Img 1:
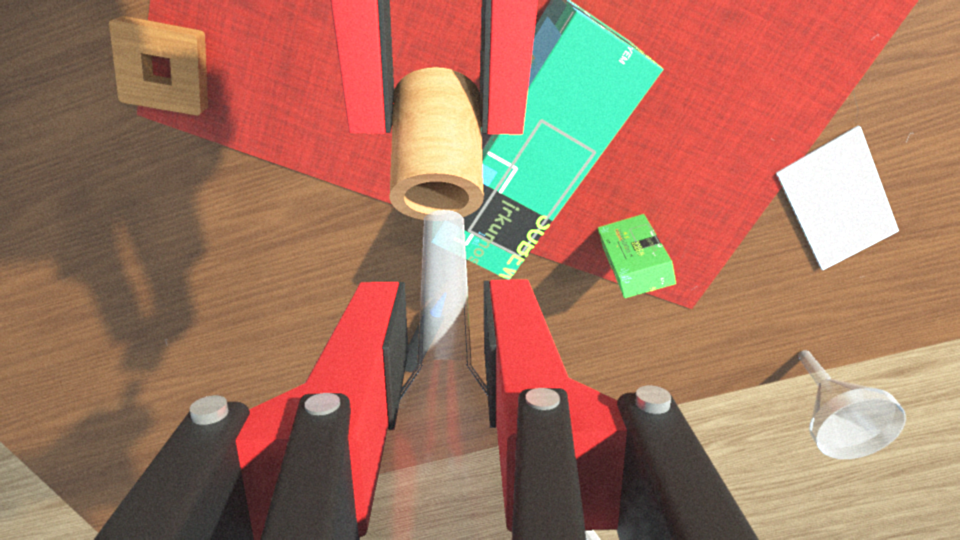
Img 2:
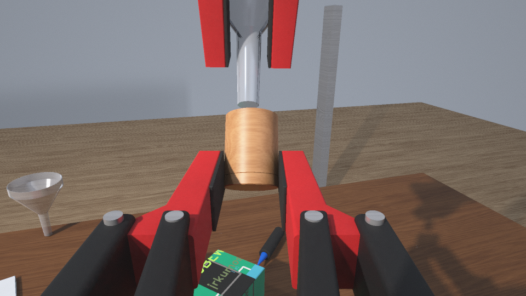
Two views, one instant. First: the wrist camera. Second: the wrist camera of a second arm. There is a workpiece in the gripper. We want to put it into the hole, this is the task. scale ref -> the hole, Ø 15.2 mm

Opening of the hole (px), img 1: (436, 198)
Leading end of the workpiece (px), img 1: (443, 219)
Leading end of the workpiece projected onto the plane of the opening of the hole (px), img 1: (443, 199)
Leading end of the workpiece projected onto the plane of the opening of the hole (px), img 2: (248, 117)
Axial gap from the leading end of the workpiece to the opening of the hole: 5.5 mm
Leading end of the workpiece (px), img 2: (248, 105)
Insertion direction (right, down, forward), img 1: [-0.03, -0.92, 0.40]
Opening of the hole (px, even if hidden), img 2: (251, 117)
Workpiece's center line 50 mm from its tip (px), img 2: (249, 3)
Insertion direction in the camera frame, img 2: [0.00, 0.97, -0.25]
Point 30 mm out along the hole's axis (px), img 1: (436, 320)
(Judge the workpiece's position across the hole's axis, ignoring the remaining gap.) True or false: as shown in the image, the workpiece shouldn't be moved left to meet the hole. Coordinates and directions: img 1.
False
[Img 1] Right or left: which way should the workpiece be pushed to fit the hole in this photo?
It should be pushed to the left.
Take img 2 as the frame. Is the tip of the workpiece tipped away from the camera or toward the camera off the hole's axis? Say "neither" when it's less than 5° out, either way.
neither
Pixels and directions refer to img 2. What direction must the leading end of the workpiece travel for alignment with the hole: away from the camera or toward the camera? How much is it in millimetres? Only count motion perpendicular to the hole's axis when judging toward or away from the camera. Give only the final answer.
Toward, 0.2 mm
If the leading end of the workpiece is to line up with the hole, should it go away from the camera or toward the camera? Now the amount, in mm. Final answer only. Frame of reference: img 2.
Toward, 0.2 mm
